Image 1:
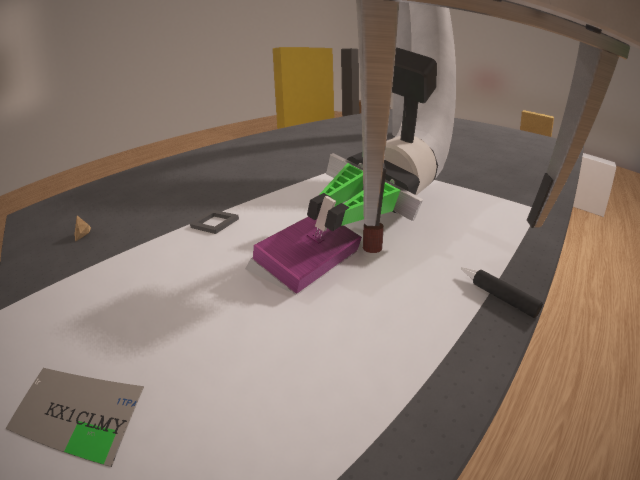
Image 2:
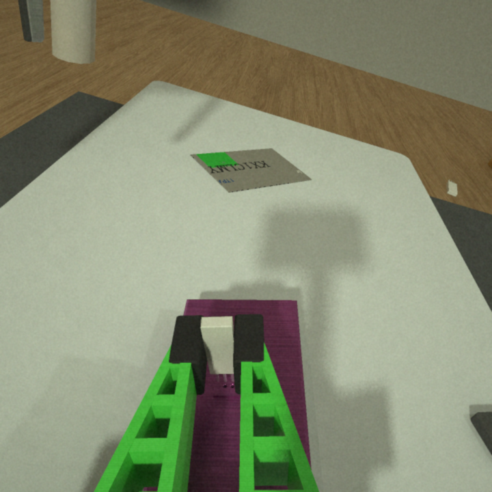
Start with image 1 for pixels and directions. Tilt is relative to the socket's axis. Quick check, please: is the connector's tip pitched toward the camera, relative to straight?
Yes

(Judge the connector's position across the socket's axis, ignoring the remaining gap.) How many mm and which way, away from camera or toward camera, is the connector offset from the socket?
1.8 mm toward the camera.

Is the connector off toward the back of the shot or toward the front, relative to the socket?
Toward the front

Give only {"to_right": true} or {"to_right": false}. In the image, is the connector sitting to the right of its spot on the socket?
{"to_right": true}

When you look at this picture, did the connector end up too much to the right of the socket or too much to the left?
right

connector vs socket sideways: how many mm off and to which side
1.6 mm, right

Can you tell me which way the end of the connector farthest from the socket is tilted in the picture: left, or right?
Right

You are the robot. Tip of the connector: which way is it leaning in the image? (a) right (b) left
b

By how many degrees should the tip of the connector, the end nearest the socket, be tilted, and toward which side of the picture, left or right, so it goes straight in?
4.3° to the right
